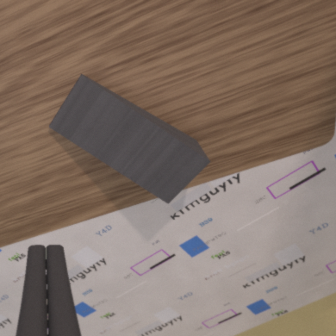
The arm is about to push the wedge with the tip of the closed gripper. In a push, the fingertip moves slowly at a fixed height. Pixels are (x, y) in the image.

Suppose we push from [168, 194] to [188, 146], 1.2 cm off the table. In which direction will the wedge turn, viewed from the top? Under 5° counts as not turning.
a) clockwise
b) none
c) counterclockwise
c
